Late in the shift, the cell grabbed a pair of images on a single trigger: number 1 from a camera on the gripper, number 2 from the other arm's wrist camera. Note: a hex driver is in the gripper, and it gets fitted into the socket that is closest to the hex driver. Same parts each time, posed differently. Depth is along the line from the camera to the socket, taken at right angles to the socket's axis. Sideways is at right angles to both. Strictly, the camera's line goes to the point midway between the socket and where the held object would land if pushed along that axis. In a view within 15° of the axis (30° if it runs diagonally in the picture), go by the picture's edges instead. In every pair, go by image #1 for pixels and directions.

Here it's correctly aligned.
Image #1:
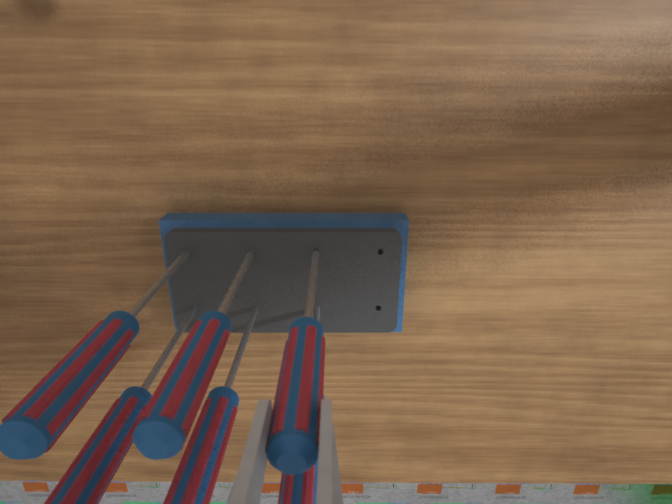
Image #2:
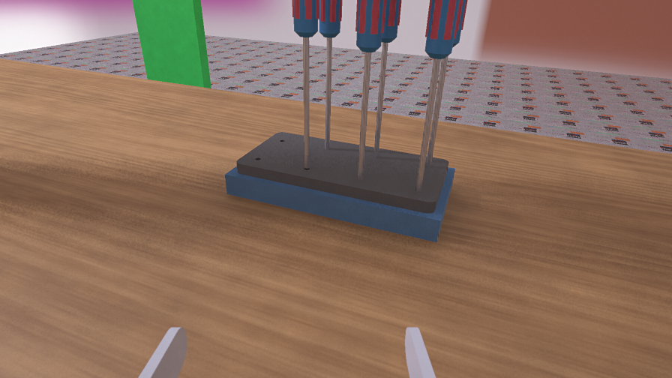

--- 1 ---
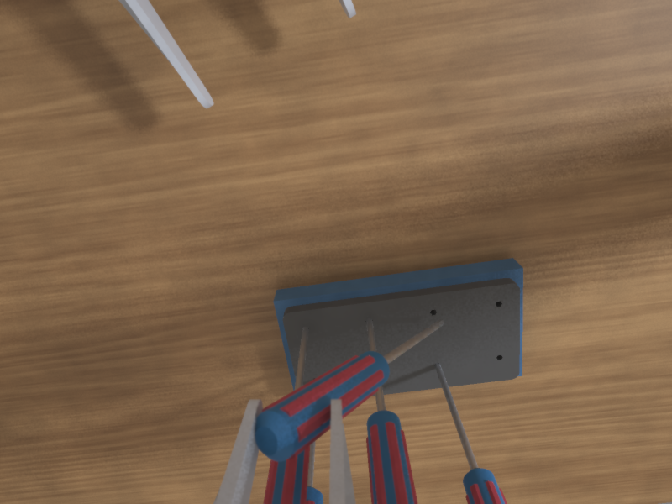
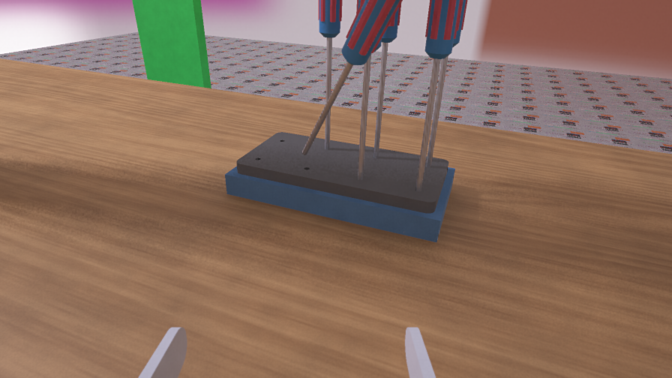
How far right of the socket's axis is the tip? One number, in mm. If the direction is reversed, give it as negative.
2
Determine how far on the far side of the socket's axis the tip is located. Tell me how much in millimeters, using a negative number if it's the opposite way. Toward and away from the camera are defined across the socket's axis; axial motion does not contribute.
1
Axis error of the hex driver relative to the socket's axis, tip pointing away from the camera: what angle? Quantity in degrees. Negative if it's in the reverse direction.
28
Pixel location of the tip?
[441, 322]
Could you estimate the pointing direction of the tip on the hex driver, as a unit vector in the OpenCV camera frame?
[0.51, -0.07, 0.86]

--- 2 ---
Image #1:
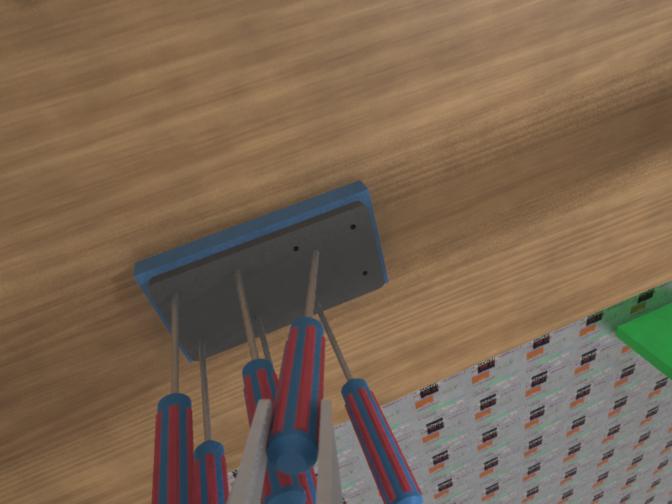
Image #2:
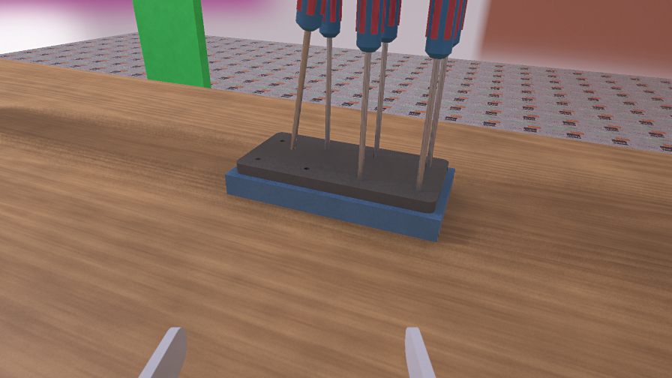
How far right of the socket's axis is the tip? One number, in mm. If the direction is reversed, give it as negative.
10
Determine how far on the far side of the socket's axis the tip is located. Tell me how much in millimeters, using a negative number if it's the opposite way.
0
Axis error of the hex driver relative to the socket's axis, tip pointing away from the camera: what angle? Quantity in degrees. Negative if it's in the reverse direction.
16
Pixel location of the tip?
[316, 252]
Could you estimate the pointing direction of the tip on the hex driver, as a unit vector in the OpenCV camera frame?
[0.00, -0.36, 0.93]
